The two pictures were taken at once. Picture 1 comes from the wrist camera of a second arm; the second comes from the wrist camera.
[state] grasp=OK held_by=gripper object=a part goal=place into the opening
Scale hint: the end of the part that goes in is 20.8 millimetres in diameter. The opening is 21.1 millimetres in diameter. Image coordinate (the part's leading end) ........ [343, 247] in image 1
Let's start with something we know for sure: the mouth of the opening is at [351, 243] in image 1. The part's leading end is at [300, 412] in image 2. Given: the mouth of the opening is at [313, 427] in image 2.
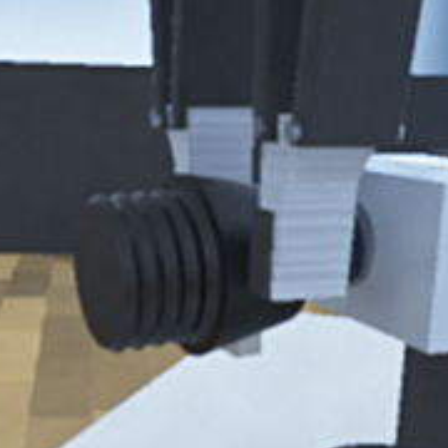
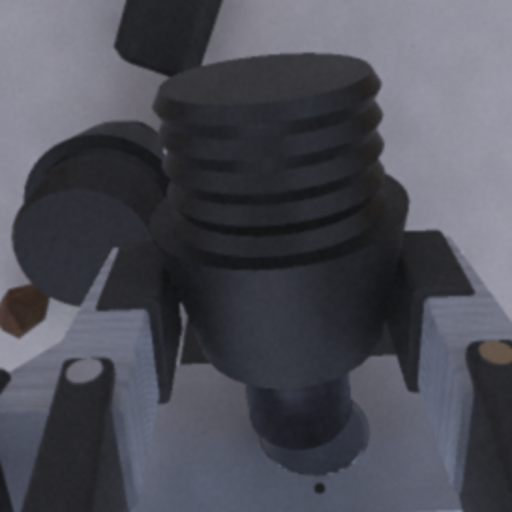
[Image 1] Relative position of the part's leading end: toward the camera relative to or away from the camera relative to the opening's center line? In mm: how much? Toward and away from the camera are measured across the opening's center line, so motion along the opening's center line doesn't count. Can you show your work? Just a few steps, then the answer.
Image 1: tip at [343, 247], opening at [351, 243]
Image 2: tip at [300, 412], opening at [313, 427]
Let g be the gap along the axis, d the offset away from image 1's camera, and s the offset downward in image 1
s ≈ 1.0 mm
In image 1 it looks 2.0 mm out along the axis: 0.86 g + 0.51 d = 2.0
In image 2 it looks -2.5 mm across the axis (right is positive): 0.97 d - 0.25 s = -2.5
Solving: g = 3.7 mm, d = -2.3 mm
So: Toward, 2.3 mm

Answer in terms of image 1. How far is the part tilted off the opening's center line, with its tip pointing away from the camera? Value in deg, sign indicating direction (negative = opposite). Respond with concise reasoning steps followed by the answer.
If it were straight, the part would be seen about 60° from end-on
It's seen about 56° from end-on
Its back end leans 60 - 56 = 4° toward the camera, so its tip points away from the camera
So: 4

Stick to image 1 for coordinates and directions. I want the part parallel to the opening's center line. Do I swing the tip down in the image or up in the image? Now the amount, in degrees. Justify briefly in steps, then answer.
Tip at [343, 247]
50 mm back along its center line: [173, 267]
If it were straight, that would be at [167, 254]
The difference has a component of 13.4 px down in the image
At about 4.08 px/mm, that's 13.4 / 4.08 = 3.3 mm
Its back end leans asin(3.3 / 50) = 4° that way, so its tip points up in the image
So: Down, 4°
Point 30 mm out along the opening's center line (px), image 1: [250, 247]
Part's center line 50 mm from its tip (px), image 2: [276, 186]
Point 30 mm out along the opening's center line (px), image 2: [312, 307]
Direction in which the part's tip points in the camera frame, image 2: [0.09, 0.93, 0.35]
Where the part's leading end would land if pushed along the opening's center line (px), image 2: [300, 425]
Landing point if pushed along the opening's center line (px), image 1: [355, 247]
